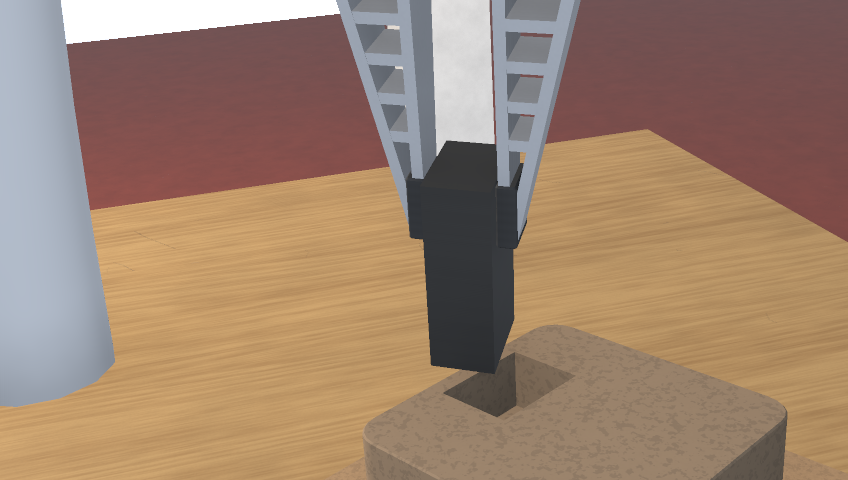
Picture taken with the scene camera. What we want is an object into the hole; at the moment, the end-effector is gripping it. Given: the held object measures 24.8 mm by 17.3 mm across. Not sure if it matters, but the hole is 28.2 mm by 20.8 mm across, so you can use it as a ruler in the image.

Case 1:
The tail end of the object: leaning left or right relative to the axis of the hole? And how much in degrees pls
0.7° right

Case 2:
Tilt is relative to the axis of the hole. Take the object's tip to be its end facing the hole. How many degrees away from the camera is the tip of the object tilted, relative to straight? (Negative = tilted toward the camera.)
9.4°

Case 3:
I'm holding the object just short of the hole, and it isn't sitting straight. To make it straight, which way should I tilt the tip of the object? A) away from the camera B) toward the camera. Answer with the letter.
B

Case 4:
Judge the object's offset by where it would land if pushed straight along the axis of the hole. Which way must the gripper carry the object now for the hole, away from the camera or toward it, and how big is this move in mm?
Toward the camera, 19.2 mm.

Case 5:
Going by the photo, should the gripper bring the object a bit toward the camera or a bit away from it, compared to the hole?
A bit toward the camera, 19.2 mm.

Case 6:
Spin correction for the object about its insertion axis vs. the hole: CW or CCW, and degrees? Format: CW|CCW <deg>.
CW 28.6

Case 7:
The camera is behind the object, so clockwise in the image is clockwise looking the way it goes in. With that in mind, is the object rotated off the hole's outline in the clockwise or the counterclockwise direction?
It's rotated off in the counterclockwise direction.

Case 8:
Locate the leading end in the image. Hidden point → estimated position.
(473, 341)

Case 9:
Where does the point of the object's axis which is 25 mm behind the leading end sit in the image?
(470, 264)

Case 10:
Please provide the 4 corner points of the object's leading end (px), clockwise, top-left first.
(454, 312), (514, 319), (494, 374), (430, 365)

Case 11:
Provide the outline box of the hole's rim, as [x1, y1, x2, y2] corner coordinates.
[442, 351, 576, 420]

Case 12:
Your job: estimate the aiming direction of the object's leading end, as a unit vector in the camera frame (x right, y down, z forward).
[0.05, 0.85, 0.52]

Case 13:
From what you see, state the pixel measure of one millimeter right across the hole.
3.9

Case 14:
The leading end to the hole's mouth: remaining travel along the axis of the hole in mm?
2.5 mm

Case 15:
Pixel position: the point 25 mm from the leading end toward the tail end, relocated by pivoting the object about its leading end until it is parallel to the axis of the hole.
(469, 257)

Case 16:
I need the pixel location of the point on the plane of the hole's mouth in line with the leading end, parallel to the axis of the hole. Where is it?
(474, 350)
